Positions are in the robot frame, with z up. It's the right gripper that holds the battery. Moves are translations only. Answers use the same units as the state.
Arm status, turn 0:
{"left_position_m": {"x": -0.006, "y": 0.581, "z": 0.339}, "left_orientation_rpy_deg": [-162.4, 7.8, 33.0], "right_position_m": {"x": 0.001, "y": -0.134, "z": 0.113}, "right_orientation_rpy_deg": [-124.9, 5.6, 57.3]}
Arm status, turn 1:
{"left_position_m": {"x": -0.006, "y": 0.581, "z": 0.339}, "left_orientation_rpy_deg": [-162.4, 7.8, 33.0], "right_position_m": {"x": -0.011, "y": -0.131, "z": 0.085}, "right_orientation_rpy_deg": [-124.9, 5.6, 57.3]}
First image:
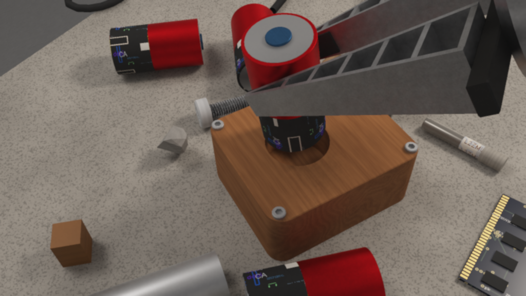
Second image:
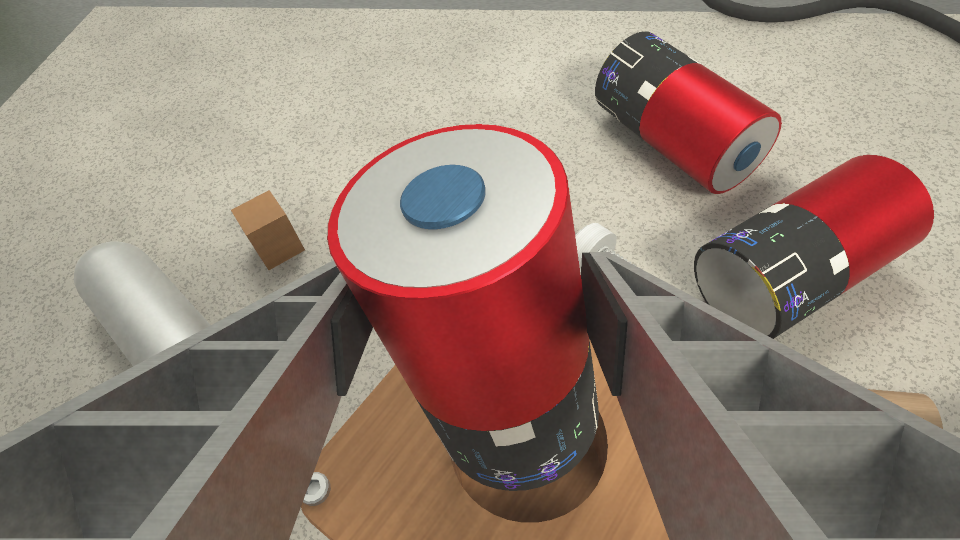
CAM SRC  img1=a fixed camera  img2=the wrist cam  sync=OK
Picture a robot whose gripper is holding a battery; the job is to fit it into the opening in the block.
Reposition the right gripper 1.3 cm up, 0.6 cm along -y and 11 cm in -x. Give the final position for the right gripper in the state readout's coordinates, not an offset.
{"x": -0.121, "y": -0.137, "z": 0.098}

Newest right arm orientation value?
[-124.9, 5.6, 57.3]

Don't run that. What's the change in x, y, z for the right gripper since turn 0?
{"x": -0.012, "y": 0.003, "z": -0.028}
